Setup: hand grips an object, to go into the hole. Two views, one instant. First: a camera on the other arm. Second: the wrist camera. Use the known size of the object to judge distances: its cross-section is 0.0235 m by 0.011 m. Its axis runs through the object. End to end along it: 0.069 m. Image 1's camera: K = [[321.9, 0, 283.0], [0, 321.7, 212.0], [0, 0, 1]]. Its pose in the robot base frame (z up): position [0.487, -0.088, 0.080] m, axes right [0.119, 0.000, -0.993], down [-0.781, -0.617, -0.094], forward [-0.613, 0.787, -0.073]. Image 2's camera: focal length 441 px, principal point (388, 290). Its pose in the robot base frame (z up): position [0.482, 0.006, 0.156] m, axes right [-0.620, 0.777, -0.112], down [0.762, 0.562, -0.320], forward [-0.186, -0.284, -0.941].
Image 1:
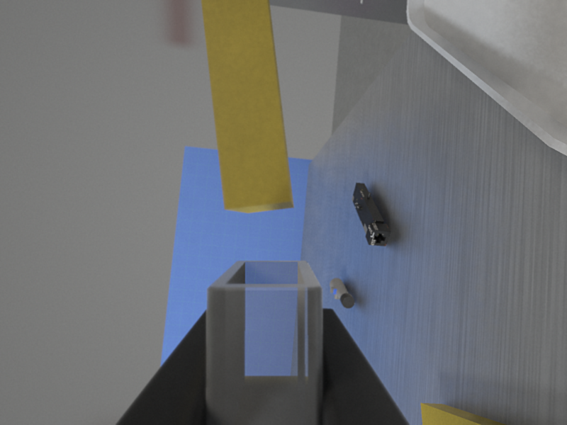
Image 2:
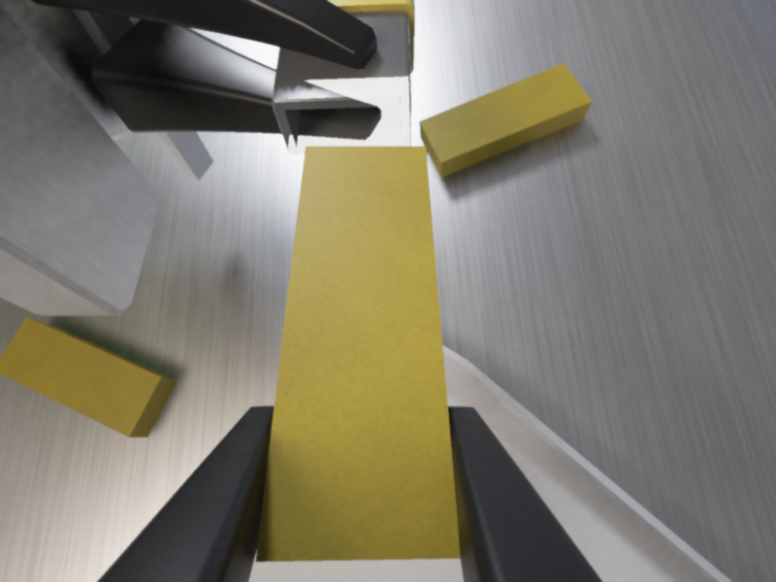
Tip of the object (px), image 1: (265, 208)
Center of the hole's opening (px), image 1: (268, 270)
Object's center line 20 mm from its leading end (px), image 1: (254, 109)
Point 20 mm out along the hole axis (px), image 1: (269, 161)
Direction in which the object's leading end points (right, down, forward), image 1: [0.12, 0.99, -0.03]
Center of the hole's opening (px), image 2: (345, 128)
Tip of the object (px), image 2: (366, 167)
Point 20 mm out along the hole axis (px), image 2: (341, 204)
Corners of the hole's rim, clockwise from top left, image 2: (284, 109), (400, 106), (400, 145), (296, 148)
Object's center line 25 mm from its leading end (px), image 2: (365, 268)
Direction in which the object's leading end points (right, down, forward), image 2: [-0.01, -0.86, 0.51]
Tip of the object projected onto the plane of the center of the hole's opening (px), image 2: (367, 124)
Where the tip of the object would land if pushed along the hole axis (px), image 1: (265, 266)
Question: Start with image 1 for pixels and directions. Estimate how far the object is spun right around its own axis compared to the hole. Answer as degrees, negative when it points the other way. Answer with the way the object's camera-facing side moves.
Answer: -3
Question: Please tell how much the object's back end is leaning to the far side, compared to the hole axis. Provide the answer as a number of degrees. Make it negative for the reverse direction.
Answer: 1
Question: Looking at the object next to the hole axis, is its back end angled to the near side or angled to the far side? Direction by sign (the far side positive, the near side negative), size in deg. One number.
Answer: 1
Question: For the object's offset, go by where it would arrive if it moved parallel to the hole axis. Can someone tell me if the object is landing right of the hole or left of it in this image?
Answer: It's landing left of it.
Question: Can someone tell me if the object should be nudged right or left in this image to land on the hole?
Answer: It should be nudged right.
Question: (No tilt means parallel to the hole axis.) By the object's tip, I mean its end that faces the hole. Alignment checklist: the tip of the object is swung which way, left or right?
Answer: right
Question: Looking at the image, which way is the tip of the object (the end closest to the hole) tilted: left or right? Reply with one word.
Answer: right
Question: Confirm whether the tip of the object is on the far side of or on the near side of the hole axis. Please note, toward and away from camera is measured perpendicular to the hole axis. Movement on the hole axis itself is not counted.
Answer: Far side
